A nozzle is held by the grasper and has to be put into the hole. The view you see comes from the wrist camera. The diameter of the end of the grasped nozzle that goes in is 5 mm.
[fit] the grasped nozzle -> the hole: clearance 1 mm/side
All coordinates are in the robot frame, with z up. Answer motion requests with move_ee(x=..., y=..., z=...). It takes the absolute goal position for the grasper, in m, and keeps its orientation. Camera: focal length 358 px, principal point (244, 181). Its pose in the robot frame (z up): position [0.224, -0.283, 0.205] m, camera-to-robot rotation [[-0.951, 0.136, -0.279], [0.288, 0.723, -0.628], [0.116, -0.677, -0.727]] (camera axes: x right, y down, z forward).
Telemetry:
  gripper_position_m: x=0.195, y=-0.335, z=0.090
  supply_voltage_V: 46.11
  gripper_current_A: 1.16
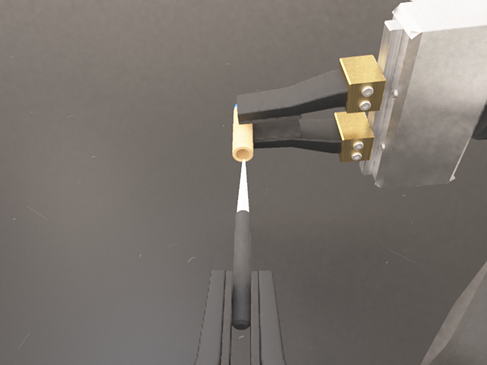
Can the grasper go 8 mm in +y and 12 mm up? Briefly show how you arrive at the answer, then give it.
Now at x=0.195, y=-0.335, z=0.090
Move by x=0.000, y=0.008, z=0.012
x: 0.195 + 0.000 = 0.195
y: -0.335 + 0.008 = -0.327
z: 0.090 + 0.012 = 0.102
Final answer: move_ee(x=0.195, y=-0.327, z=0.102)

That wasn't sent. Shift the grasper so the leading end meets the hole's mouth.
move_ee(x=0.194, y=-0.341, z=0.088)
